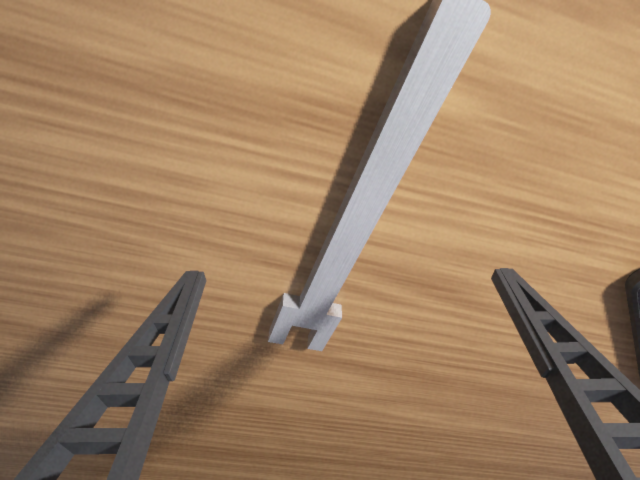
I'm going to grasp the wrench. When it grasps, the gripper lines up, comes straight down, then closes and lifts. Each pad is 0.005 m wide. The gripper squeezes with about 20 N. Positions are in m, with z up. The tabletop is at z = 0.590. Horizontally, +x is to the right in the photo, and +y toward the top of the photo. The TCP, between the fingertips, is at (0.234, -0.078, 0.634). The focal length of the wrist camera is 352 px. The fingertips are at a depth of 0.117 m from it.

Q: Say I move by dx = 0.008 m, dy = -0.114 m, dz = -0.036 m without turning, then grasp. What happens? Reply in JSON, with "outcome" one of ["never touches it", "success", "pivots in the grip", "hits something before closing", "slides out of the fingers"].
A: {"outcome": "never touches it"}

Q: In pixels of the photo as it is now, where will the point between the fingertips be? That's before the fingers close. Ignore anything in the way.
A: (348, 358)
